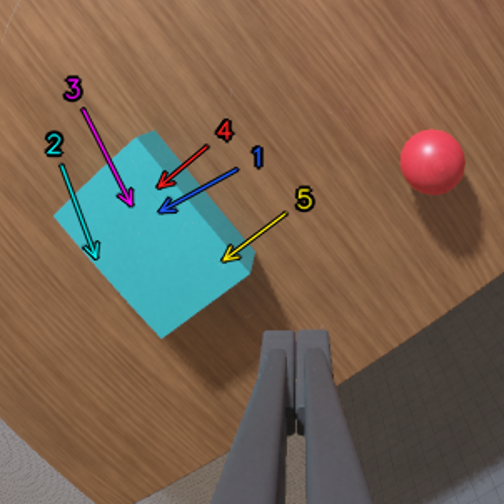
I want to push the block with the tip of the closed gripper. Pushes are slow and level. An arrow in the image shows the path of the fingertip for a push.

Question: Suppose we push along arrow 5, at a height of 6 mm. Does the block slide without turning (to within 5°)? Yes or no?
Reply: No
